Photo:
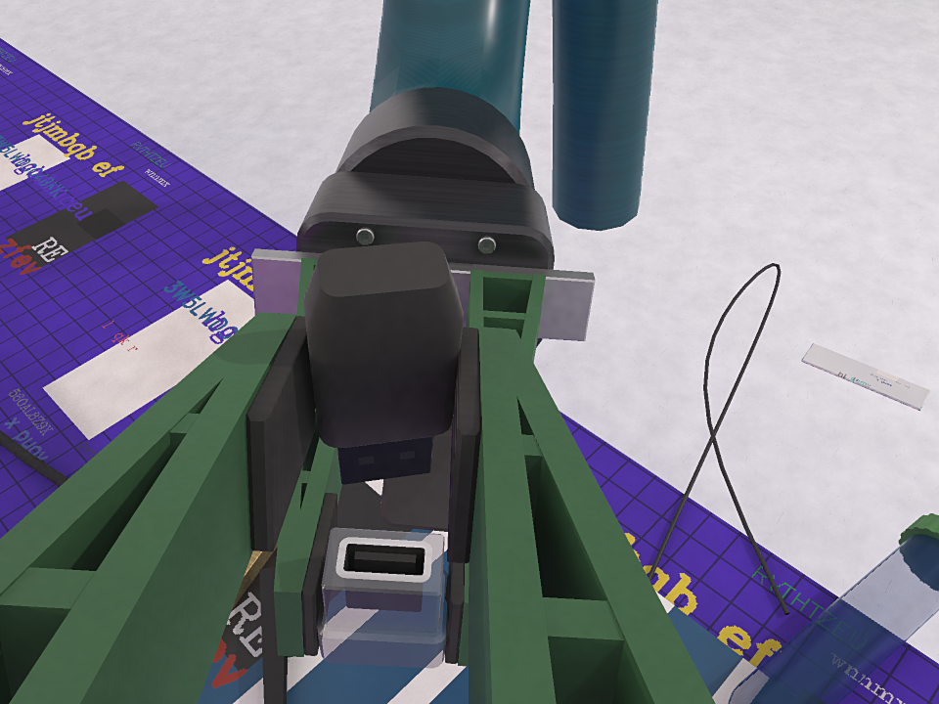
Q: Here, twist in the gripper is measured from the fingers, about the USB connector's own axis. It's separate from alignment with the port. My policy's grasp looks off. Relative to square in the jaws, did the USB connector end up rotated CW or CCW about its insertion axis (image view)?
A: CCW
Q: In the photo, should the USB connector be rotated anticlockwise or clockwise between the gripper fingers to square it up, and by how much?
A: It should be rotated 13° clockwise between the fingers.
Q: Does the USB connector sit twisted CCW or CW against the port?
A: It sits twisted 13° CCW.
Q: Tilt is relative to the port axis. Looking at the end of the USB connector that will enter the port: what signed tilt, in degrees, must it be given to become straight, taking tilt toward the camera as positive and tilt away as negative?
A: 6°
